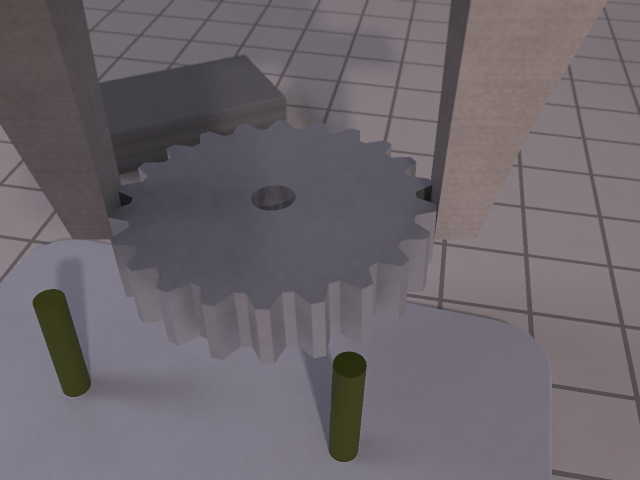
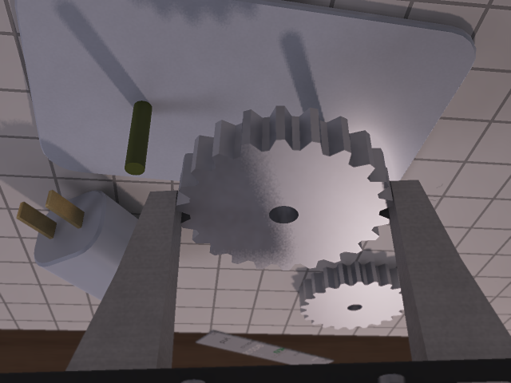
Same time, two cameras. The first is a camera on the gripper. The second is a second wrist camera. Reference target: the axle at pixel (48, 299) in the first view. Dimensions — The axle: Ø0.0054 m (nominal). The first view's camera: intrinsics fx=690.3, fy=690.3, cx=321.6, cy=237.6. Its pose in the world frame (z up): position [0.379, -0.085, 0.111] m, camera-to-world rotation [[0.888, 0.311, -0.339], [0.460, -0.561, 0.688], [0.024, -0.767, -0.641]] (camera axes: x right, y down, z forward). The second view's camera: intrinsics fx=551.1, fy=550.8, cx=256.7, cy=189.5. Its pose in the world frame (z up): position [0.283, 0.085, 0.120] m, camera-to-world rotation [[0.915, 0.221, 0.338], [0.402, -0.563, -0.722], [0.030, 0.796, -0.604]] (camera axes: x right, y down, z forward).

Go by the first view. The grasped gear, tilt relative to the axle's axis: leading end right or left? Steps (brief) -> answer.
Leading end at (277, 248)
10 mm back along its center line: (273, 198)
If it were straight, that would be at (276, 199)
The difference has a component of 2.3 px left
At about 6.3 px/mm, that's 2.3 / 6.3 = 0.4 mm
Its rear end leans asin(0.4 / 10) = 2° that way, so its leading end points right
So: right
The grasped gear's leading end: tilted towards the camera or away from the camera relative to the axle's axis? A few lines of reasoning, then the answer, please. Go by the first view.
Leading end at (277, 248)
10 mm back along its center line: (273, 198)
If it were straight, that would be at (276, 199)
The difference has a component of 2.0 px away from the camera
At about 3.98 px/mm, that's 2.0 / 3.98 = 0.5 mm
Its rear end leans asin(0.5 / 10) = 3° that way, so its leading end points towards the camera
So: towards
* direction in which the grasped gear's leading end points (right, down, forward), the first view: [0.03, 0.79, 0.61]
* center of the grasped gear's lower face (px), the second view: (283, 182)
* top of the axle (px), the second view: (134, 169)
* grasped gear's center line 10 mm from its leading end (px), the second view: (283, 214)
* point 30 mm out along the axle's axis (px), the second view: (121, 268)
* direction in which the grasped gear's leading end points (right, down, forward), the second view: [0.02, -0.77, 0.63]
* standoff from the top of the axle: 9.9 mm
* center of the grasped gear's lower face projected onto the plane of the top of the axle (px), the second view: (281, 151)
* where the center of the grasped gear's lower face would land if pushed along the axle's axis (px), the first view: (278, 291)
